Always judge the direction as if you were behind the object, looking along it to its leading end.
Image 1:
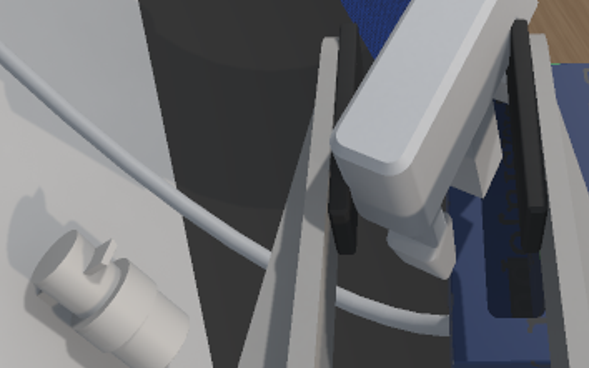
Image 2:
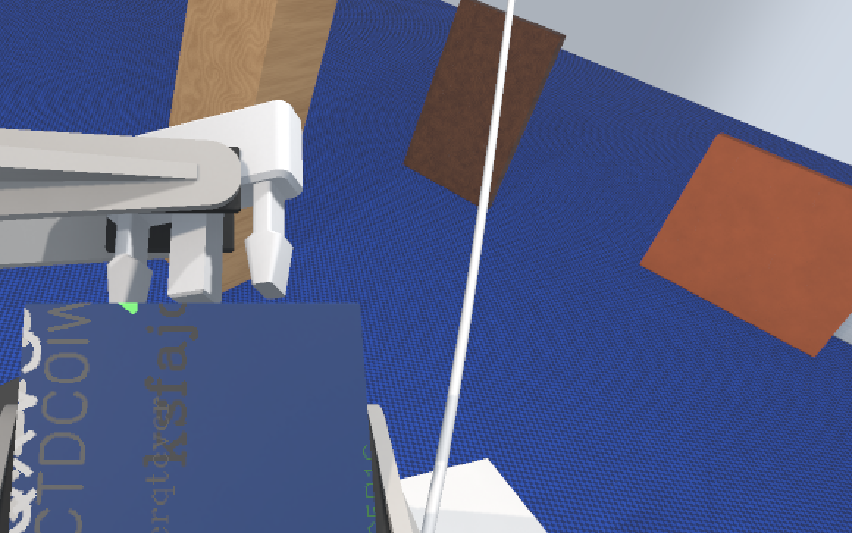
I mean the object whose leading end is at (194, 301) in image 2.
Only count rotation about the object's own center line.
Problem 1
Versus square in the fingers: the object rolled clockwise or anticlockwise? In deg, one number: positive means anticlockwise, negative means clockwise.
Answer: -27
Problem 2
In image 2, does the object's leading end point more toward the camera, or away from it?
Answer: Toward
